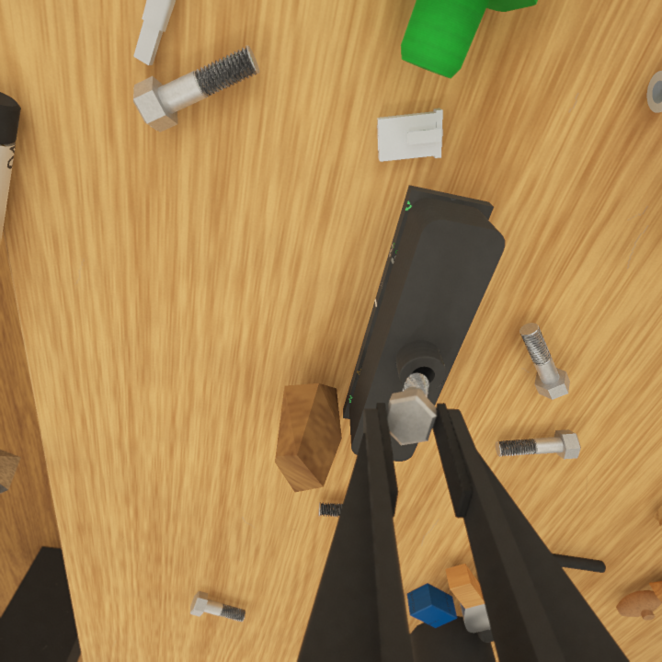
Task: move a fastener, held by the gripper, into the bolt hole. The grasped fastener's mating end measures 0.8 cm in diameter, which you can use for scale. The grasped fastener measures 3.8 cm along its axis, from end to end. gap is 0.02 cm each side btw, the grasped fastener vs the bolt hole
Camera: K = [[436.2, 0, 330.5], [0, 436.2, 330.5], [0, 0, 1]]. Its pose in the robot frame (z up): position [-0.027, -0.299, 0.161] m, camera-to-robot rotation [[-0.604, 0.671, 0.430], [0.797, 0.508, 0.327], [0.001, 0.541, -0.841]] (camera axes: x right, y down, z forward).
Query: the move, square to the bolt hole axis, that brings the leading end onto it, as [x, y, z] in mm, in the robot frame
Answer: [-1.7, 2.1, 0.0]

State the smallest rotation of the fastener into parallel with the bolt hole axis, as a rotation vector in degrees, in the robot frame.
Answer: [-26, 10, 0]

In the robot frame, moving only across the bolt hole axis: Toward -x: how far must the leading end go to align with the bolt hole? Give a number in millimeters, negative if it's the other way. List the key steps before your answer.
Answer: Move to the right ≈ 2.6 mm, along [-0.82, 0.57, 0.00]
Move further from the camera ≈ 0.8 mm, along [0.57, 0.82, 0.00]
x: 2.6 × -0.82 + 0.8 × 0.57 = -1.7 mm
Final answer: 1.7

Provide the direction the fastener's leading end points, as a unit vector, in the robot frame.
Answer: [0.17, 0.44, -0.88]

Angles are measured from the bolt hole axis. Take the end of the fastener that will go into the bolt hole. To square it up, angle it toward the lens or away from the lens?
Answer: Toward the lens

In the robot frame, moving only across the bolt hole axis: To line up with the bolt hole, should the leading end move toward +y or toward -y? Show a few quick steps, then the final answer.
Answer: Move to the right ≈ 2.6 mm, along [-0.82, 0.57, 0.00]
Move further from the camera ≈ 0.8 mm, along [0.57, 0.82, 0.00]
y: 2.6 × 0.57 + 0.8 × 0.82 = 2.1 mm
Final answer: +y

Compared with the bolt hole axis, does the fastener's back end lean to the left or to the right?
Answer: left

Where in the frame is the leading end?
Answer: x=417, y=383

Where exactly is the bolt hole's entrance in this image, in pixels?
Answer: x=422, y=376

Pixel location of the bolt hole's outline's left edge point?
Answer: x=411, y=378

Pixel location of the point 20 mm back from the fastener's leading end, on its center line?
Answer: x=413, y=400

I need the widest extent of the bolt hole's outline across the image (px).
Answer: 24

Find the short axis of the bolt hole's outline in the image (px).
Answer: 18

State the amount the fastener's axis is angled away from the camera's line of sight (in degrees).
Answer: 15

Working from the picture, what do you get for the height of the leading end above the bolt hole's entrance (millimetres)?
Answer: 4.2

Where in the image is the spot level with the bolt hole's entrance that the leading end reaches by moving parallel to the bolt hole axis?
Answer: x=415, y=376

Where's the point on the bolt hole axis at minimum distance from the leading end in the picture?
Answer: x=425, y=383
